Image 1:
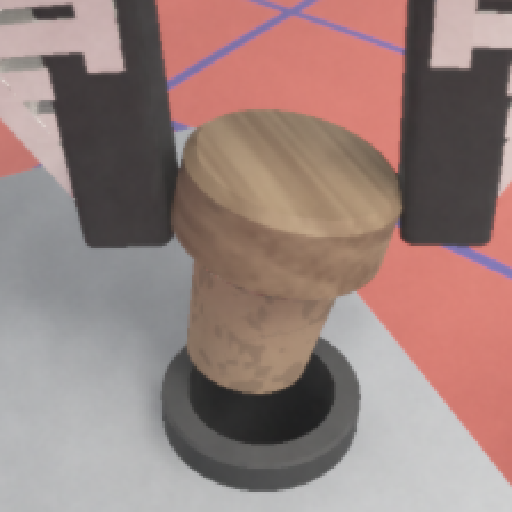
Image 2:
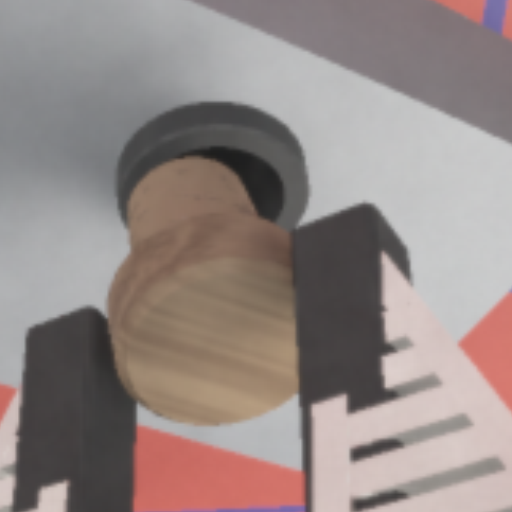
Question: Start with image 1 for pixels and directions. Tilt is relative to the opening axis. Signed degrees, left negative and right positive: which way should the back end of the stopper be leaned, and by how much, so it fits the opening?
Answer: -9°
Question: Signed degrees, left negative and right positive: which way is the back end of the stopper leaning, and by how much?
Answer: +9°
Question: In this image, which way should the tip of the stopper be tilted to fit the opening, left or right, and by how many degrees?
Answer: Right, 9 degrees
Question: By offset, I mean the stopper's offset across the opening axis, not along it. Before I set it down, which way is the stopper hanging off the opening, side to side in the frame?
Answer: Left
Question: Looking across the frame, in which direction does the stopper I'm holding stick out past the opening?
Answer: To the left.
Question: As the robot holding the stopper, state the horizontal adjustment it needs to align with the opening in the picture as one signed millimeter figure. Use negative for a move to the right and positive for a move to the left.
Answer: -2 mm
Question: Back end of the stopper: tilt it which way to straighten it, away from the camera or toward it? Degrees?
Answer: Toward the camera, 4°
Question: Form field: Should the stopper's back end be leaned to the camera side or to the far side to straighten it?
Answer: The back end should be leaned 4° to the camera side.
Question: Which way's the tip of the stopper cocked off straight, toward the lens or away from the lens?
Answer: Toward
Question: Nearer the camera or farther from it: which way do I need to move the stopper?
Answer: Nearer the camera.
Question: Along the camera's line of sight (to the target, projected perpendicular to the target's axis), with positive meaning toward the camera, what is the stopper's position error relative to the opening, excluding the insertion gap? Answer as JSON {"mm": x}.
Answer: {"mm": -3}
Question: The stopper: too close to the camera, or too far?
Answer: Too far
